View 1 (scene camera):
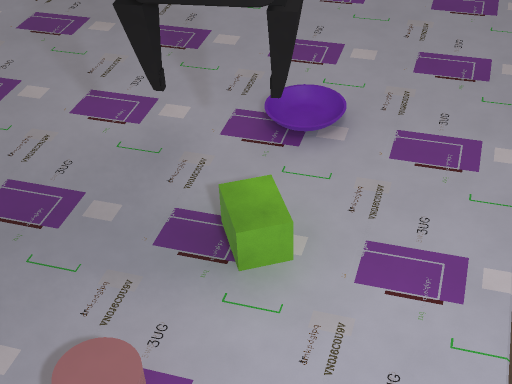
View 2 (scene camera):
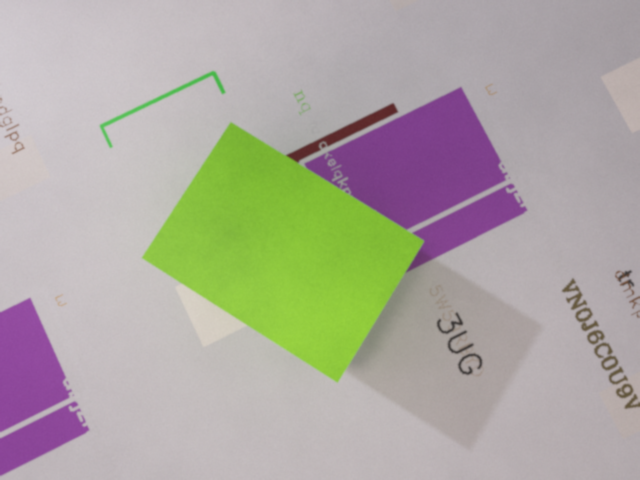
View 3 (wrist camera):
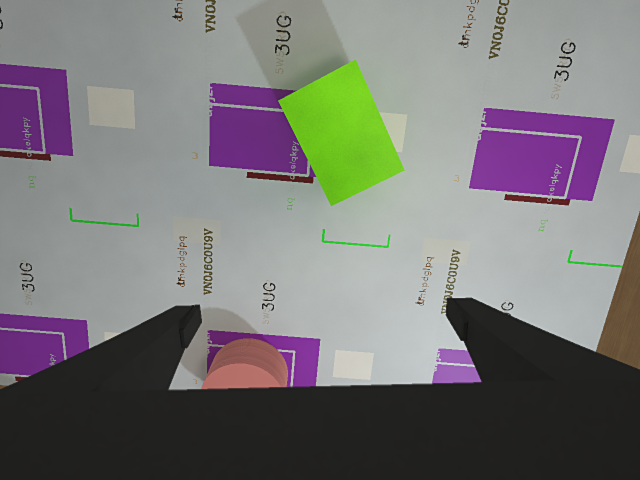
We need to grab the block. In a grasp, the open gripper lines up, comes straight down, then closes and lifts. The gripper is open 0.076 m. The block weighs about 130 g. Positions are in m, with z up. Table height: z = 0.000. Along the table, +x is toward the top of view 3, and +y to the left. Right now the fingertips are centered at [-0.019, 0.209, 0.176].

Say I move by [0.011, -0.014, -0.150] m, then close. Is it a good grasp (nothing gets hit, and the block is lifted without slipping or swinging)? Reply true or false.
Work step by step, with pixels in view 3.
Open fingertips: [286, 190] and [404, 186]
Their height above the table: 0.026 m
Way in: clear.
The fingers overlap it by 0.017 m from their tips.
They meet a corner or a slope.
That's too steep for friction to hold.
Answer: false
